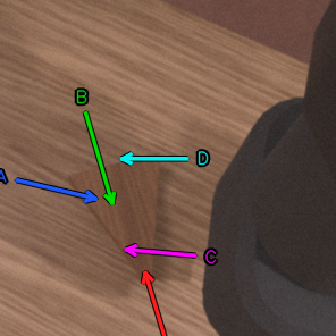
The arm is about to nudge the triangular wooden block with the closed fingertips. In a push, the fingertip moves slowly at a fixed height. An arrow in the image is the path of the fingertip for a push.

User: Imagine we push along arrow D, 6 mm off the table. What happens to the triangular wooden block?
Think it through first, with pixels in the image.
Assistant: The push goes from (187, 158) to (122, 158).
In the image, it goes mostly left.
The center of mass is at (125, 206).
The push's line passes above the center of mass.
Pushing left, above the center of mass, turns it counterclockwise.
Answer: It slides, and turns counterclockwise by about 40° (seen from above).
